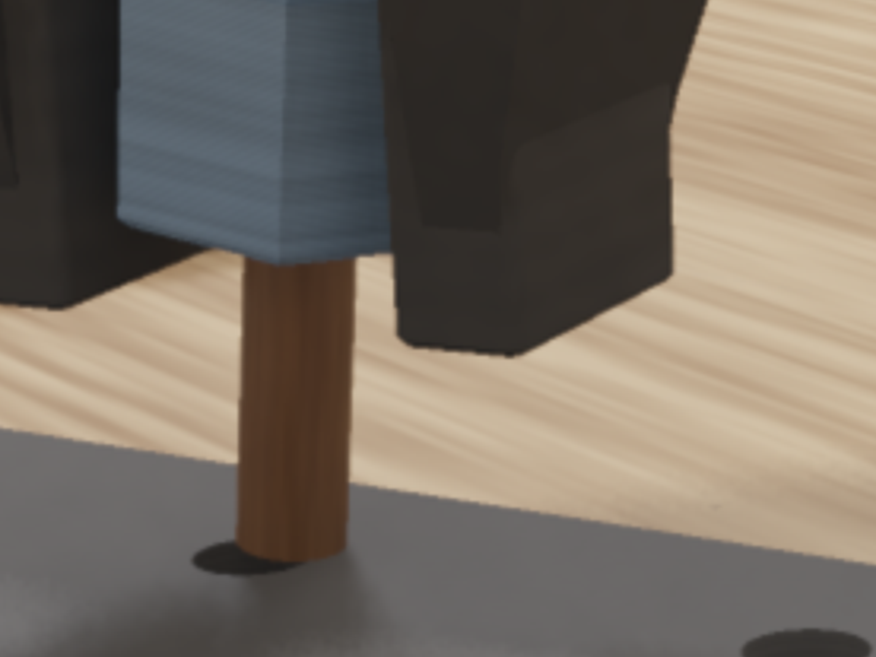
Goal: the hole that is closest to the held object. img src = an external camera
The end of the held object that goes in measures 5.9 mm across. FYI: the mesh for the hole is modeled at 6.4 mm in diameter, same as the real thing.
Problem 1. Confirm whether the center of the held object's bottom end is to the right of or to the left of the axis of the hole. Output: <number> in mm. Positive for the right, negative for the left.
2

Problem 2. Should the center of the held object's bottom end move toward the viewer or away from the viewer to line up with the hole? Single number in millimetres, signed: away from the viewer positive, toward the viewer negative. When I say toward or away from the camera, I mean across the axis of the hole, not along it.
-1

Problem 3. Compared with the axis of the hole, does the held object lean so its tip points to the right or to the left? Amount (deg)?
Left, 5°

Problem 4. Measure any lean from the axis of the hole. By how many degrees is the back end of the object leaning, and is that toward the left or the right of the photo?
5°, toward the right.

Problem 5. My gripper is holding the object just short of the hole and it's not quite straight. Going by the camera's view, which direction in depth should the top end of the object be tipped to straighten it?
Away from the camera

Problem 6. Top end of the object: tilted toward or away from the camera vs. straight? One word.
toward
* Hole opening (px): [252, 556]
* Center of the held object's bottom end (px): [291, 540]
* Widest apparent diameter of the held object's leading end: 112 px
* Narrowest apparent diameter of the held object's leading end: 41 px
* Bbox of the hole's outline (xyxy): [191, 537, 313, 575]
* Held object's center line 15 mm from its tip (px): [299, 270]
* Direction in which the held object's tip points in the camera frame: [-0.07, 0.93, 0.37]

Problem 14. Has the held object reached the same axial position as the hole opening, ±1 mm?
Yes
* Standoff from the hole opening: 0 mm
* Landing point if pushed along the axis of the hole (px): [292, 549]
